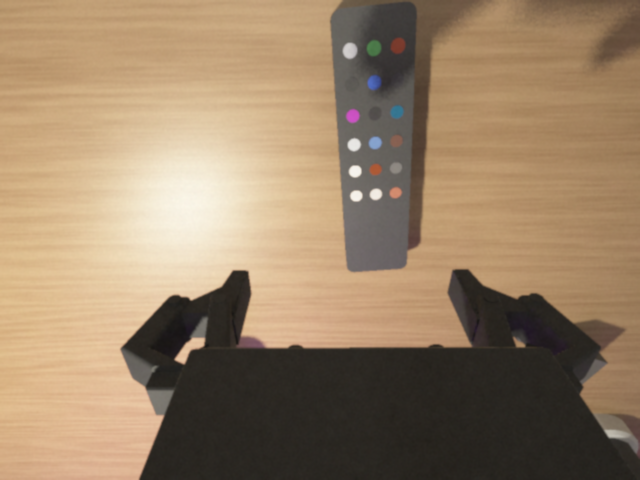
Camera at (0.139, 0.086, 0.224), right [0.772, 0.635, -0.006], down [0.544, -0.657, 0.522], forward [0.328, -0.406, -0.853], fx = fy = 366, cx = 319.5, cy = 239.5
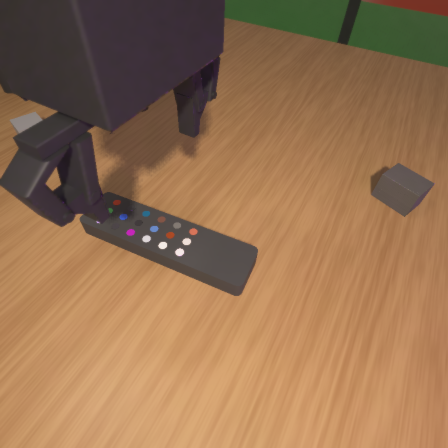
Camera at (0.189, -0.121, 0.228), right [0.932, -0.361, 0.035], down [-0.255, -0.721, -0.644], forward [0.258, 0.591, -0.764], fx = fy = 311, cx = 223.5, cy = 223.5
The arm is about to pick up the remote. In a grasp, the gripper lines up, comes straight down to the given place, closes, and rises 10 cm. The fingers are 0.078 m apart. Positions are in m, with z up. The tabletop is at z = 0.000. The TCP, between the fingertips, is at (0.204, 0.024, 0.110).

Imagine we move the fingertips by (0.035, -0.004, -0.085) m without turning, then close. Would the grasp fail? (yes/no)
yes
